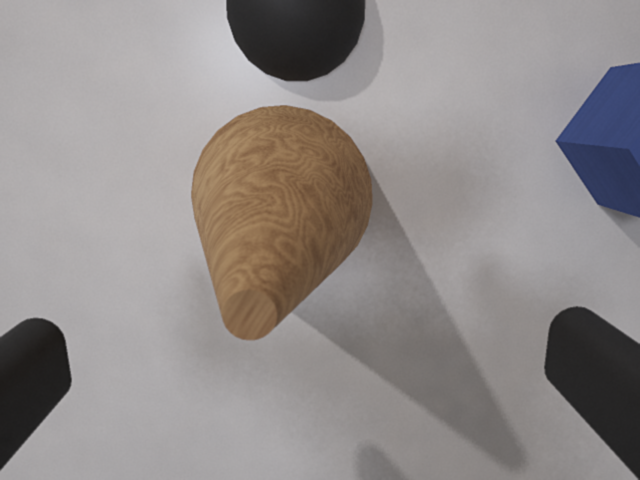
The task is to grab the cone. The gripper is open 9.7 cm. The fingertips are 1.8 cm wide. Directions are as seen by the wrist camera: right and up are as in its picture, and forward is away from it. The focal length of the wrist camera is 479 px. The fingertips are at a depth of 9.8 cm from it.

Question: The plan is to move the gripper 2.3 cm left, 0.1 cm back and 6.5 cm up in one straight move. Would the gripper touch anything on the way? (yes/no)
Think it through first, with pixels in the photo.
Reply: Path of the gripper's tip: [310, 352] to [198, 35]
Height above the table: 10.0 cm to 8.3 cm
Nothing is in the way.
Answer: no
